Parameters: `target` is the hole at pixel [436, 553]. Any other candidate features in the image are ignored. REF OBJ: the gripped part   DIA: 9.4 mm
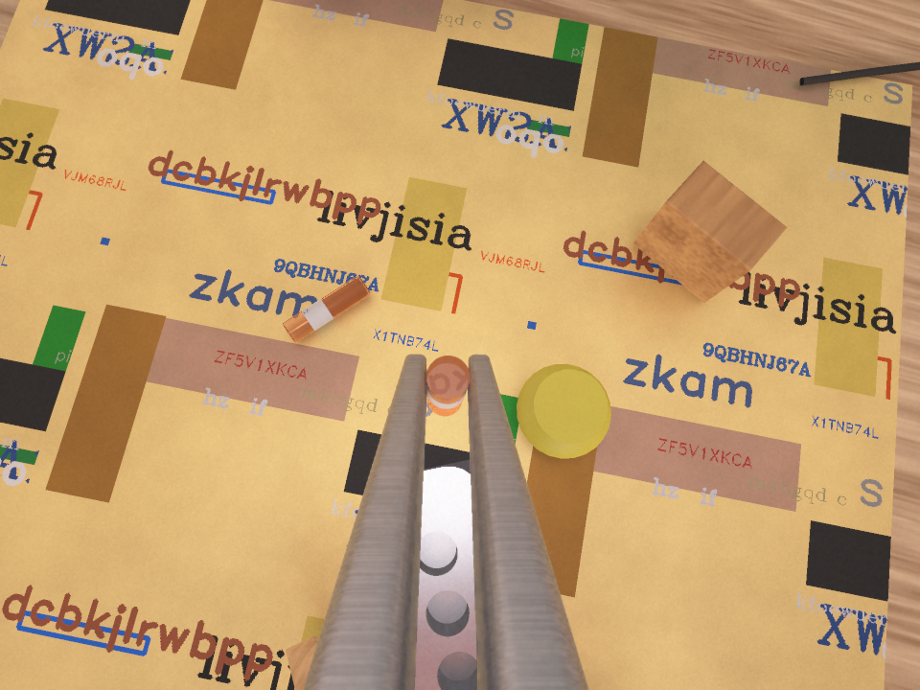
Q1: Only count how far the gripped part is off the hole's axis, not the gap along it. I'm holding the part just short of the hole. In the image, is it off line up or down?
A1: up

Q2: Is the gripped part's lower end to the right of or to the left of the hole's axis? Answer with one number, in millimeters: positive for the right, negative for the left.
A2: +2

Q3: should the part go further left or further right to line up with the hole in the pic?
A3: further left

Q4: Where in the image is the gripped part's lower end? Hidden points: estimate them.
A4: (444, 399)

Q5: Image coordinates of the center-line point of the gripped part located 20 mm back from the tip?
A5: (446, 388)

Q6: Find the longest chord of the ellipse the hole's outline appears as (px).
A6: 45

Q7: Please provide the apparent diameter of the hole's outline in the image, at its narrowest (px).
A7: 42

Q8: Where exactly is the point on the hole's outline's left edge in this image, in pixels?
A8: (415, 553)

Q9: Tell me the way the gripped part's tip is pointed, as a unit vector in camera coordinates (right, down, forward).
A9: [-0.04, 0.22, 0.98]

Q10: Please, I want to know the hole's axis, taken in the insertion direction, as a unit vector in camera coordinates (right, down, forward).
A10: [-0.03, 0.22, 0.98]

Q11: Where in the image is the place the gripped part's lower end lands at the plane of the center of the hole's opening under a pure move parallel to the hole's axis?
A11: (444, 400)
